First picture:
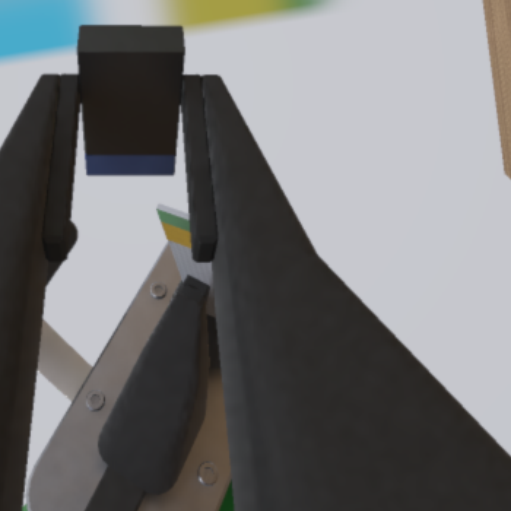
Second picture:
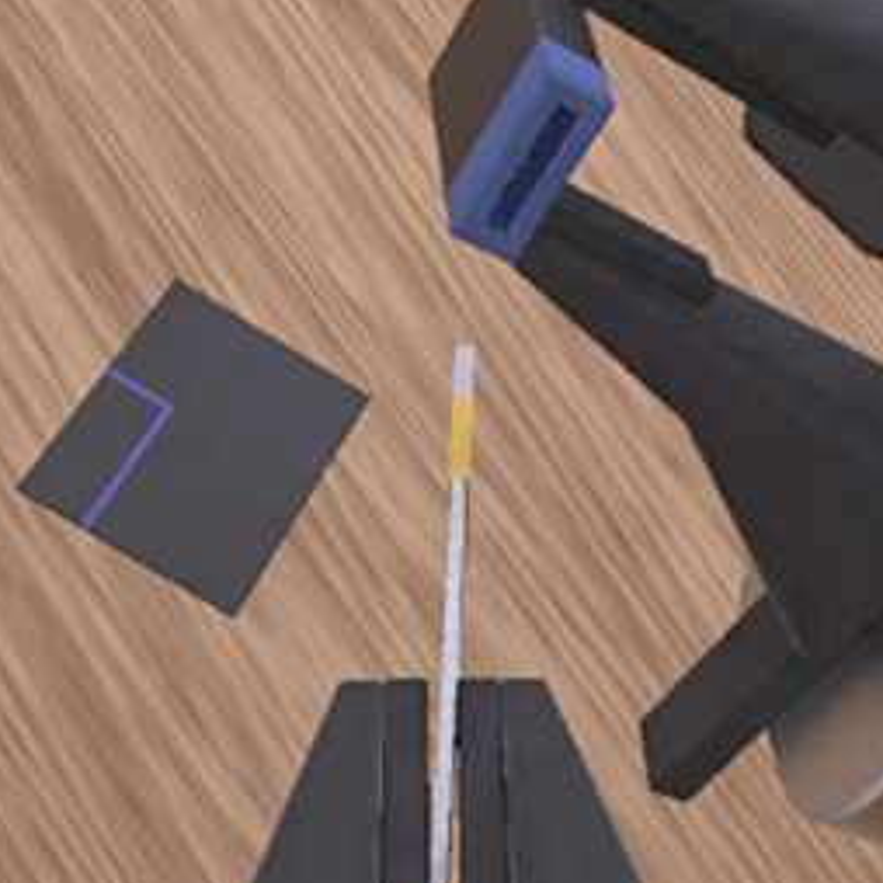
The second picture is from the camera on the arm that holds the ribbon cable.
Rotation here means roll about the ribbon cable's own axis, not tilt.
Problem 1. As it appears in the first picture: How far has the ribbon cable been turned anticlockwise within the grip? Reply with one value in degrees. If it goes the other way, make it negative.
0

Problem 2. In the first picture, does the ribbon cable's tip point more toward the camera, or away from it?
toward

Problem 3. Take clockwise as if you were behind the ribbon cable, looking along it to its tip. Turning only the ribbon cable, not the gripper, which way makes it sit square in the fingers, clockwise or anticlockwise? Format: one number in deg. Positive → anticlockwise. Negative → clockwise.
0
